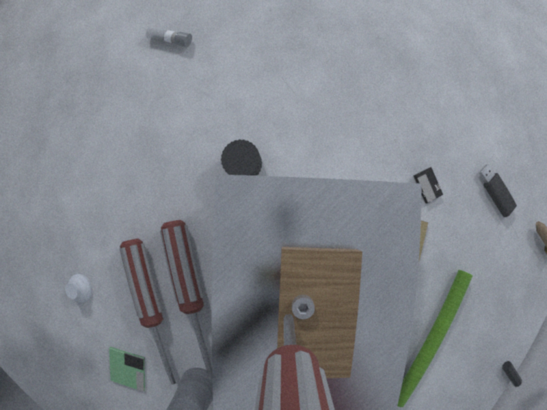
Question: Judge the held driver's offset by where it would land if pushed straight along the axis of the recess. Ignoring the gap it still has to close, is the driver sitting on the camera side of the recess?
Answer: No
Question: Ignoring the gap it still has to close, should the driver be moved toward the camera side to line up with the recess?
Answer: Yes
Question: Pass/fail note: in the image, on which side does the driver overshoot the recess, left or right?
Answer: Left
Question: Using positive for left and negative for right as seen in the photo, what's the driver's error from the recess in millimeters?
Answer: +8.6 mm
